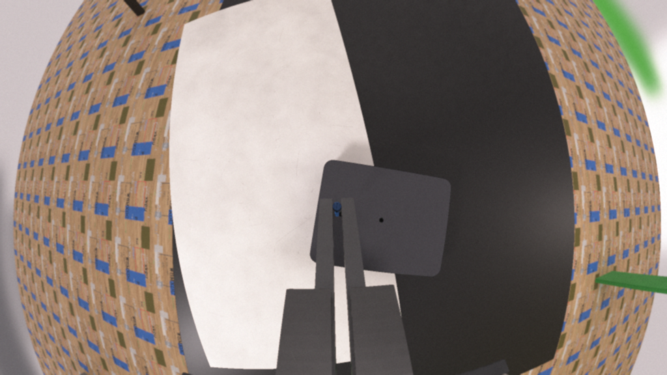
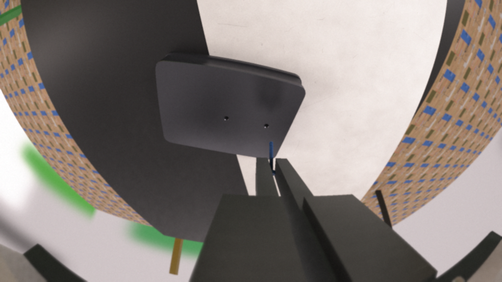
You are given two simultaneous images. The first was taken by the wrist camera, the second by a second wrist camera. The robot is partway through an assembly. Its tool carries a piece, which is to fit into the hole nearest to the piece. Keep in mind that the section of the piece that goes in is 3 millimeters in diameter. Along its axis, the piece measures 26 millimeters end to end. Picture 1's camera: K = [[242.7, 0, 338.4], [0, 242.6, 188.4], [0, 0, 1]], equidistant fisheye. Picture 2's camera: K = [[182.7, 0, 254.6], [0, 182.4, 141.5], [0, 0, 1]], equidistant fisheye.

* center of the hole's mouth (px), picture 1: [341, 214]
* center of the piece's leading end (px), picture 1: [337, 214]
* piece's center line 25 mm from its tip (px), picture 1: [336, 206]
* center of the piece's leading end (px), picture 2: [271, 142]
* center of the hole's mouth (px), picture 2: [266, 125]
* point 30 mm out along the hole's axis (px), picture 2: [267, 153]
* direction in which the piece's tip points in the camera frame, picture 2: [0.04, -0.84, 0.55]
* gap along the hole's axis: 19.6 mm
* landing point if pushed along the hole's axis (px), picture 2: [270, 125]
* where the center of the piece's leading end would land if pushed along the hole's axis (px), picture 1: [337, 215]
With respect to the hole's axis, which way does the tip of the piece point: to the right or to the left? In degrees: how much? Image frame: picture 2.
right, 2 degrees
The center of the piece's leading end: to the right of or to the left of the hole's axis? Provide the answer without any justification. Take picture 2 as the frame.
right
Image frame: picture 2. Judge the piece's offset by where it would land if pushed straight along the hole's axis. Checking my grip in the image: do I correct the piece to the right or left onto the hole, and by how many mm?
Left, 3.3 mm
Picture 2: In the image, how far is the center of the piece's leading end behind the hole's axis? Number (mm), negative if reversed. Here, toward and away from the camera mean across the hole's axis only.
-0.3
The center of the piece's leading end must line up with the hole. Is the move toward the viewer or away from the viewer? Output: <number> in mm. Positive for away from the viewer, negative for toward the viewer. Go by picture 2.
0.3
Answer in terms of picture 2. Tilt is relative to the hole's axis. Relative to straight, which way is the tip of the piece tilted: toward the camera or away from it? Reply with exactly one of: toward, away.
toward
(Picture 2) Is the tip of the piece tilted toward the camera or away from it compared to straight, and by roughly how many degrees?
Toward the camera, 10°
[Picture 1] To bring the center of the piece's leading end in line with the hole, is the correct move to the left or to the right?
right
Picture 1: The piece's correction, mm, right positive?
3.2 mm
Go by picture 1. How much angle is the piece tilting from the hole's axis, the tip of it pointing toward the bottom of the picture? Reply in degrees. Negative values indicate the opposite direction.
10
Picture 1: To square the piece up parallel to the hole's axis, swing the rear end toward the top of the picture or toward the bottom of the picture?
down
